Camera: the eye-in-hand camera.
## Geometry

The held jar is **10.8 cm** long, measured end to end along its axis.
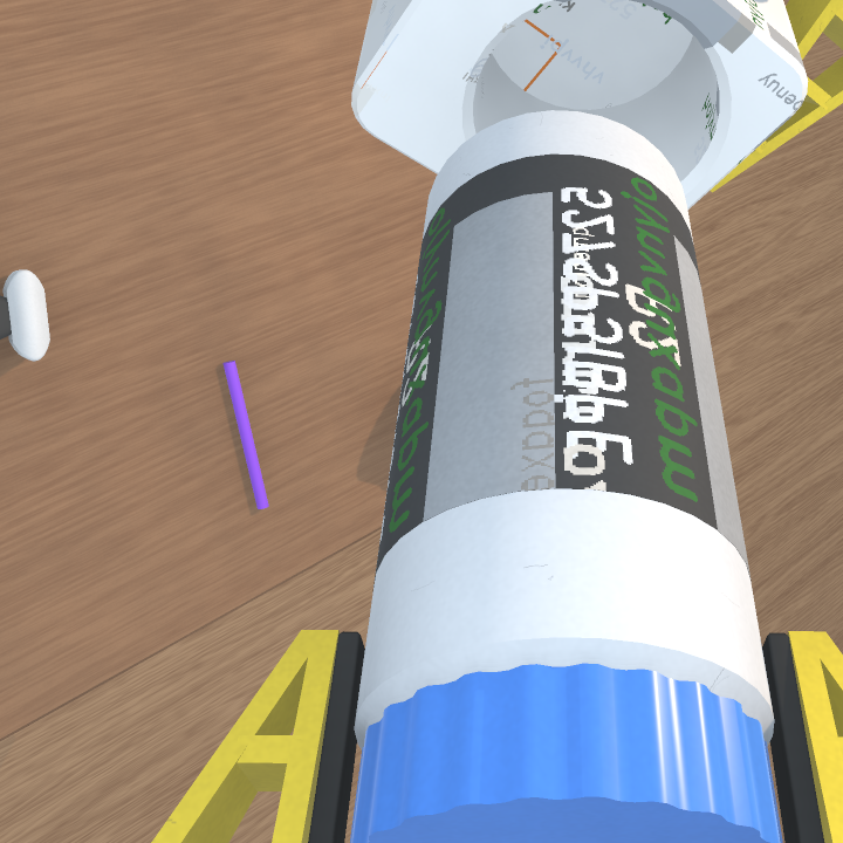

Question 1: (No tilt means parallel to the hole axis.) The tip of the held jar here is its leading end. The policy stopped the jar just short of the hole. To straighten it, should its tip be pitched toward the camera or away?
Its tip should be pitched toward the camera.
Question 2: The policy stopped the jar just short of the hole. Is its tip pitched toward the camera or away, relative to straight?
Its tip is pitched away from the camera.
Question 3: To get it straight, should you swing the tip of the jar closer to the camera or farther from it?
closer
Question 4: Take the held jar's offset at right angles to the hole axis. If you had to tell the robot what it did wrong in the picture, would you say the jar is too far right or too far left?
I'd say it's too far left.
